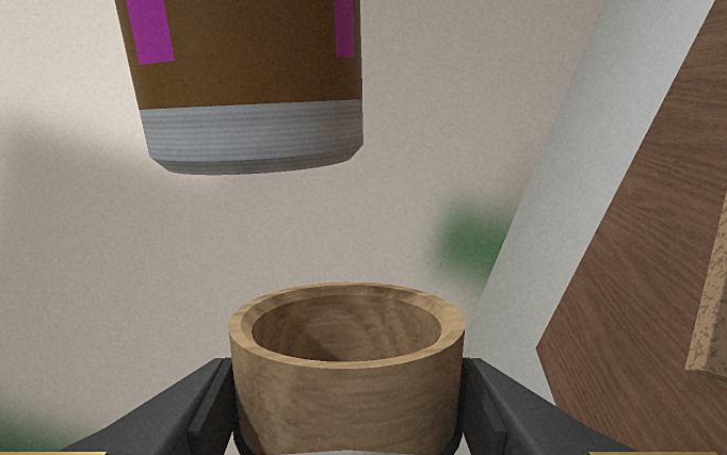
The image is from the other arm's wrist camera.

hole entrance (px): (346, 315)
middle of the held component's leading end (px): (261, 161)
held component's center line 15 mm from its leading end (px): (248, 55)
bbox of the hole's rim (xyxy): [251, 287, 442, 356]
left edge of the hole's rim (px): (251, 318)
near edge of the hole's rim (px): (356, 356)
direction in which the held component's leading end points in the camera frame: [0.04, 0.90, 0.44]
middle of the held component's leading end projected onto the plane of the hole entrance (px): (274, 333)
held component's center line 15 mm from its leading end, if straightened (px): (253, 56)
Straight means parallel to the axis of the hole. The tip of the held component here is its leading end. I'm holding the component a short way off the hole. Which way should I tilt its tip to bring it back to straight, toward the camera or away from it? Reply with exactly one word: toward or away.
toward
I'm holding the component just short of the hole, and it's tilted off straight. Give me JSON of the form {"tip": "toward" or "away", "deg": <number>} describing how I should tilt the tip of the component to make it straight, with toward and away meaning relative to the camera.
{"tip": "toward", "deg": 4}
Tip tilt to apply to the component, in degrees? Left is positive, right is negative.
+2°
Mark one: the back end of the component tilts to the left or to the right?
left
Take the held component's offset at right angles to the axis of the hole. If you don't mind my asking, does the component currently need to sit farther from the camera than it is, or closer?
farther
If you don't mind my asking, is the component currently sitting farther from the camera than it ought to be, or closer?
closer
